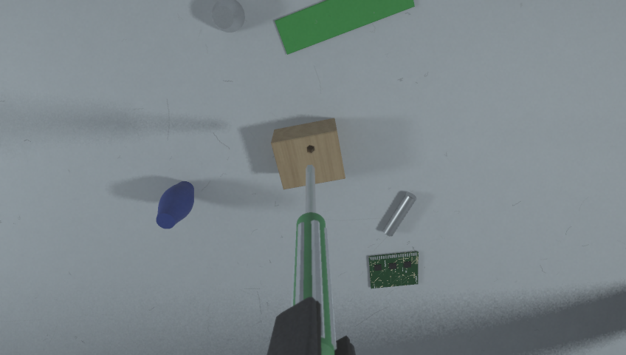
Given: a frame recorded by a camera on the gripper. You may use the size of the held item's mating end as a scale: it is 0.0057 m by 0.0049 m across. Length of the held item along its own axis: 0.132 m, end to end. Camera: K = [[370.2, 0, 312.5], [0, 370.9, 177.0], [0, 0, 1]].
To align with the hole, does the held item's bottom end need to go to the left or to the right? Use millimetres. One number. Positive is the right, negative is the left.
+0.2

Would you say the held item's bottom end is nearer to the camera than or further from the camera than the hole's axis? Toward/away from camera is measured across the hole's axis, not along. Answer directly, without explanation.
Nearer

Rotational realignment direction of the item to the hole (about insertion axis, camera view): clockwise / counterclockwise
clockwise

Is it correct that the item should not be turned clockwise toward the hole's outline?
No

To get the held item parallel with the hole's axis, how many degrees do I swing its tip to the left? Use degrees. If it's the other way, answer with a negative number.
0

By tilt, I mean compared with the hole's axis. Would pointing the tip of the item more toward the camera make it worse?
Yes

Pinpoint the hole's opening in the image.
x=310, y=149

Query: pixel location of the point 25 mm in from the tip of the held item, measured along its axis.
x=310, y=188

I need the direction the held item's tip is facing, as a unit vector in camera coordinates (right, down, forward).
[-0.01, -0.49, 0.87]

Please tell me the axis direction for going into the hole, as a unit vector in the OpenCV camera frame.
[-0.01, -0.46, 0.89]

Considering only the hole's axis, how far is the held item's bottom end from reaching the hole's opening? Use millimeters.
39.0 mm

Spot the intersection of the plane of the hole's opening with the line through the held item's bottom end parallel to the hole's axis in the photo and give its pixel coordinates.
x=310, y=144

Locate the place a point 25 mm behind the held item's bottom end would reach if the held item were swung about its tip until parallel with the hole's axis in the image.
x=310, y=187
